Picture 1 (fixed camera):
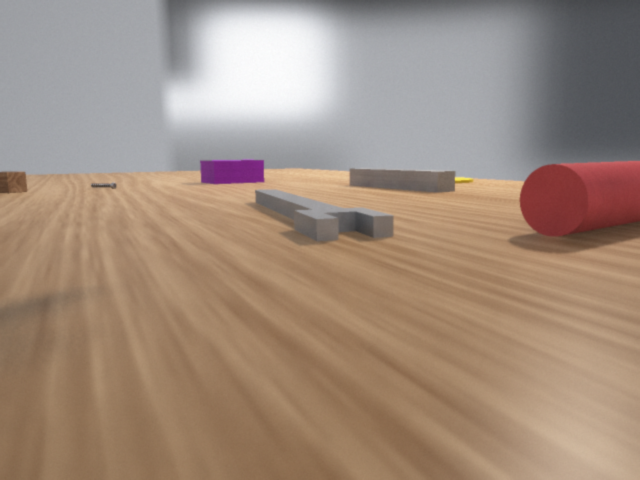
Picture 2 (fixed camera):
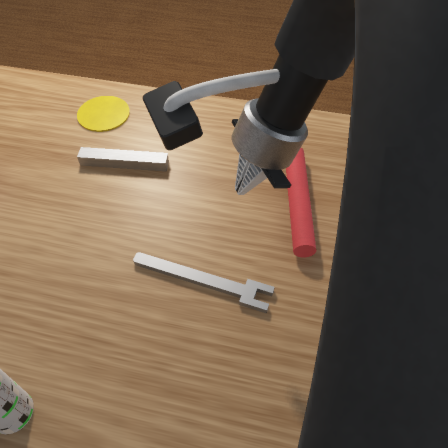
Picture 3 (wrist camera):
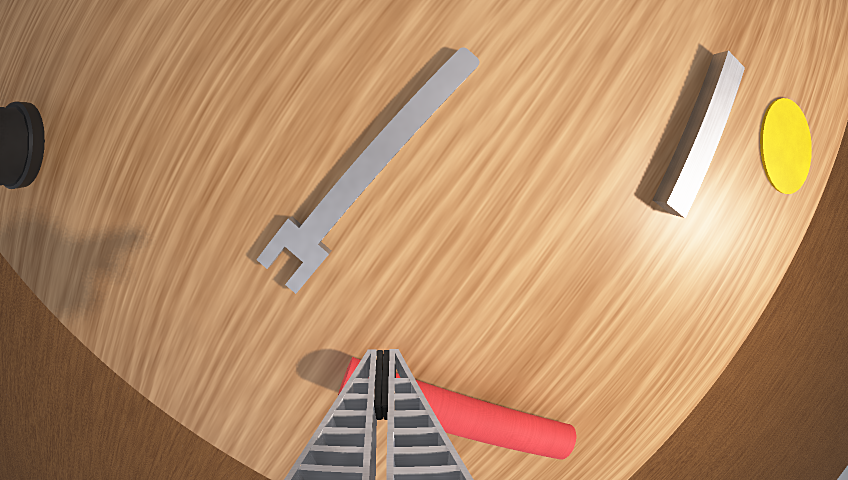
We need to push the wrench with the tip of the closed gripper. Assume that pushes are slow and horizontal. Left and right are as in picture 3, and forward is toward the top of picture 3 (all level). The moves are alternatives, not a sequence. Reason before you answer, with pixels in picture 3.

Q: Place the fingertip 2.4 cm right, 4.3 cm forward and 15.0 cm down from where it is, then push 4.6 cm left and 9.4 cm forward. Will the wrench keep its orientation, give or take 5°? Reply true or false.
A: Center of mass: [359, 176]
Path: [428, 197] to [362, 66]
Looking along the push, its line passes 3.7 cm right of the center of mass.
Pushing on the right turns it counterclockwise.
Answer: false

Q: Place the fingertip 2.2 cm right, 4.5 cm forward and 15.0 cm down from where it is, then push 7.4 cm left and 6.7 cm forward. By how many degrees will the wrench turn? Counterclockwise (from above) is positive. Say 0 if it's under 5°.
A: Center of mass: [359, 176]
Path: [425, 194] to [320, 103]
Looking along the push, its line passes 2.1 cm right of the center of mass.
Pushing on the right turns it counterclockwise.
Answer: 38
